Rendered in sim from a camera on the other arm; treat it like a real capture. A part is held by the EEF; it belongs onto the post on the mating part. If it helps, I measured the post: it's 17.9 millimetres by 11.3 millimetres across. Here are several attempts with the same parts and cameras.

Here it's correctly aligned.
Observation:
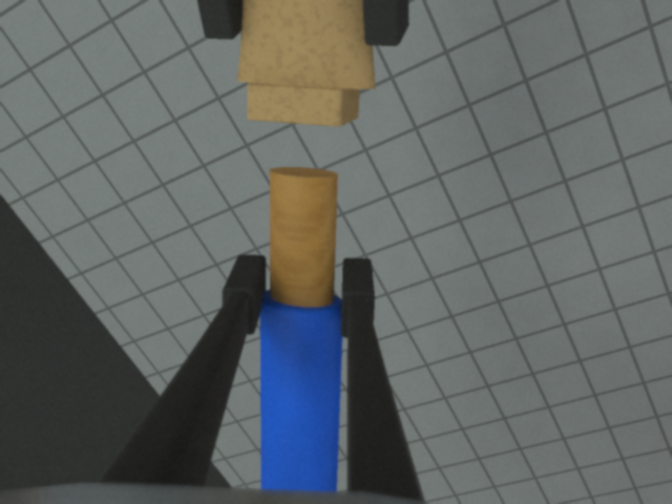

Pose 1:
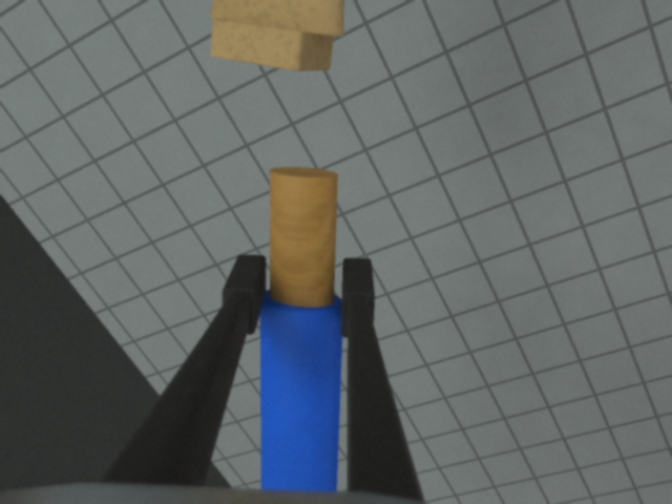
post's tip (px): (303, 172)
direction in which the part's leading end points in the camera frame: [-0.12, 0.94, 0.33]
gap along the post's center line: 26.4 mm

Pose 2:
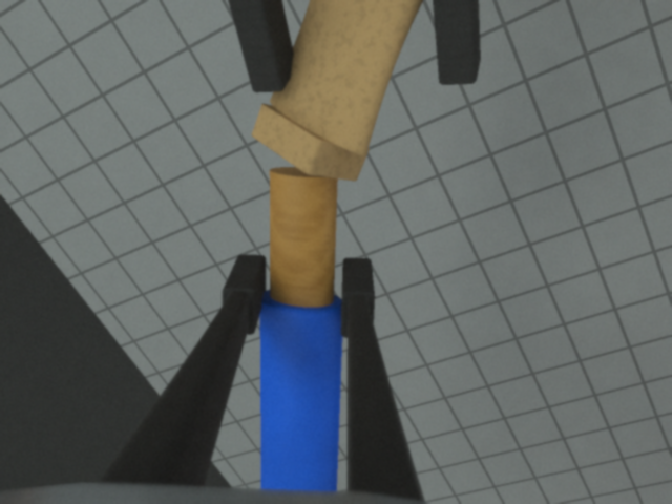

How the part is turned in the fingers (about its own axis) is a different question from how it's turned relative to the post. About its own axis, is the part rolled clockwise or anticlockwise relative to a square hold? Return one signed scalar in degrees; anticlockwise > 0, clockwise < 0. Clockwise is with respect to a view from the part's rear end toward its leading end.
-30
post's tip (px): (303, 172)
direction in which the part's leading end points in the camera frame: [-0.36, 0.88, 0.33]
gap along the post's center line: 4.6 mm

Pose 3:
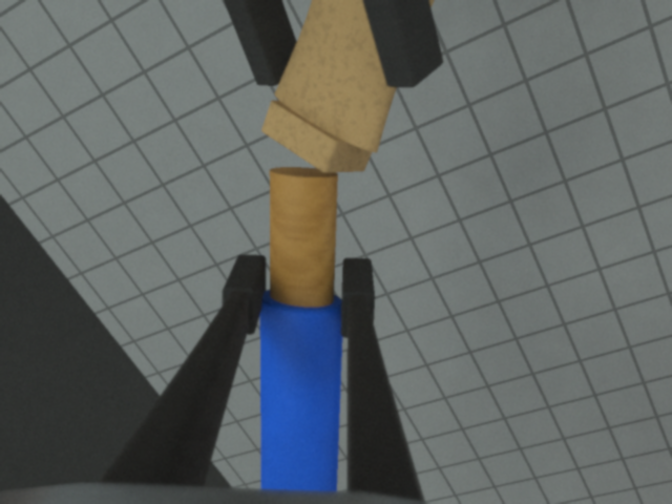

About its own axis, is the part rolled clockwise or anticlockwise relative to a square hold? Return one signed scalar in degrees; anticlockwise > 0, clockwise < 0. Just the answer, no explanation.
6
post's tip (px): (303, 172)
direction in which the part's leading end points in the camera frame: [-0.35, 0.85, 0.40]
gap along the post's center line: 4.7 mm

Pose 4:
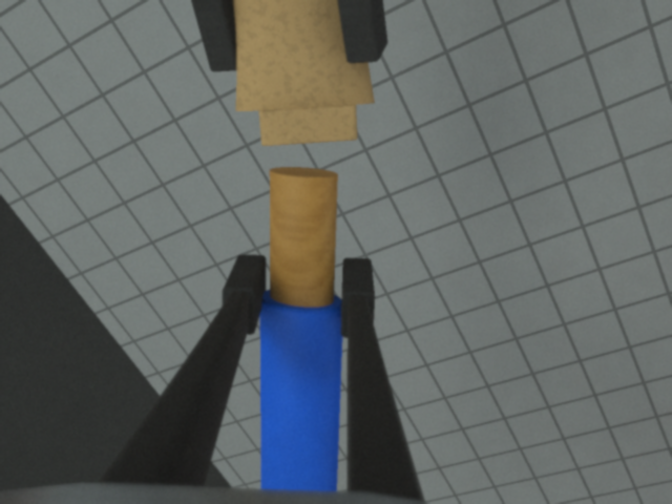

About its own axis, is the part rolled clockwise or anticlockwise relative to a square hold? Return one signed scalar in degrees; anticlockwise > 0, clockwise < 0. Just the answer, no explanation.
23
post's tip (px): (303, 172)
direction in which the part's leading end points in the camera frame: [0.05, 0.97, 0.25]
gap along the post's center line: 7.3 mm

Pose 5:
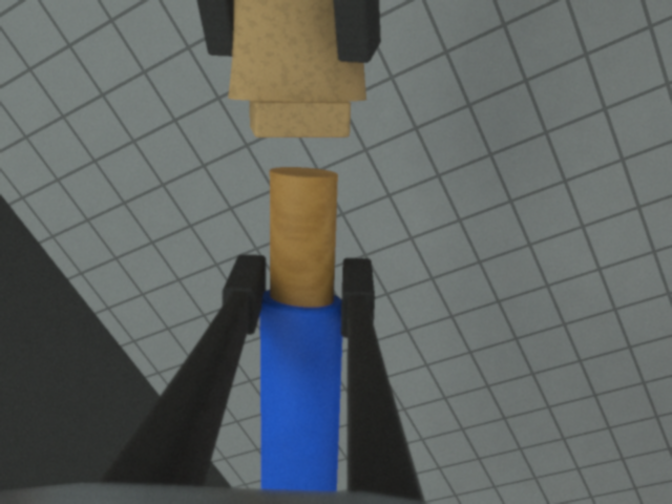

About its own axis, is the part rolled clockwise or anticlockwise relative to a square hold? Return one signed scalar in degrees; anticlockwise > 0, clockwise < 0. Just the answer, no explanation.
28
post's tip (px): (303, 172)
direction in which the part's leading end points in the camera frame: [-0.03, 0.95, 0.32]
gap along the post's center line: 9.1 mm

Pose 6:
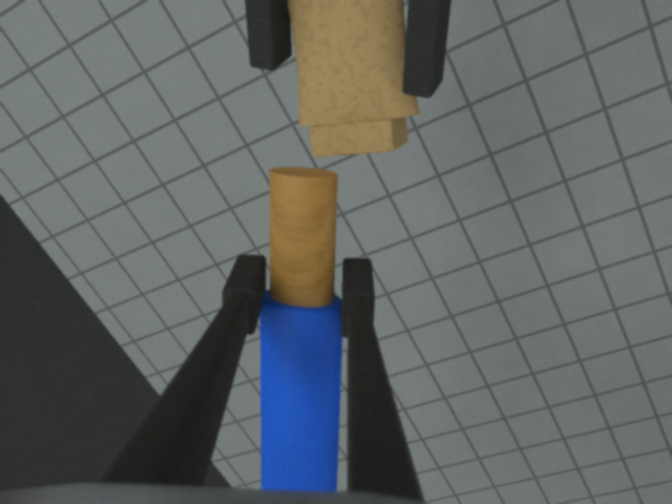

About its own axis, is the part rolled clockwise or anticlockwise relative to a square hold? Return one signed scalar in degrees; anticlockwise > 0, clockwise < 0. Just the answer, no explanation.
2
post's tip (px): (303, 172)
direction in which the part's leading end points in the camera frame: [0.12, 0.95, 0.27]
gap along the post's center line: 2.4 mm
